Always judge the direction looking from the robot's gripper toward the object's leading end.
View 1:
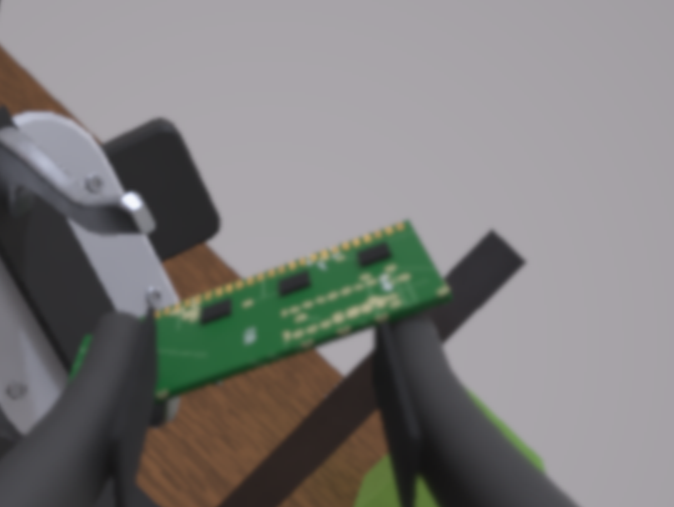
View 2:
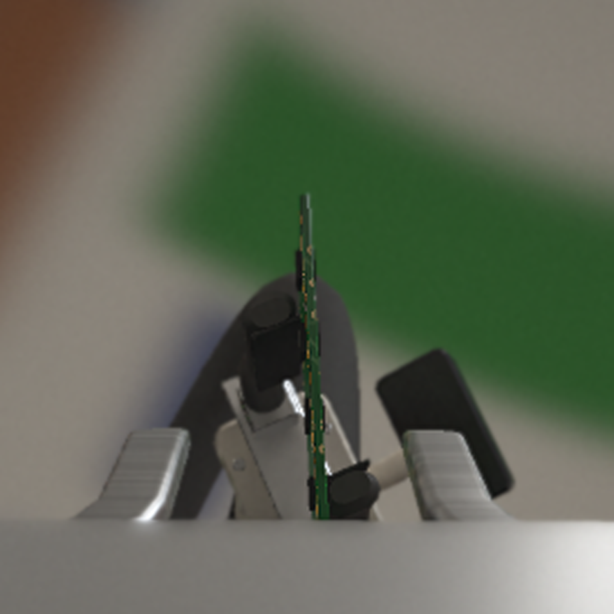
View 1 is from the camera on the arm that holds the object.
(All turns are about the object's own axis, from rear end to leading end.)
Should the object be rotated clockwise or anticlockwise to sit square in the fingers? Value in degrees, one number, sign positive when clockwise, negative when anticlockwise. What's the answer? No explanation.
21
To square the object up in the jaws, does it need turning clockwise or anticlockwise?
clockwise
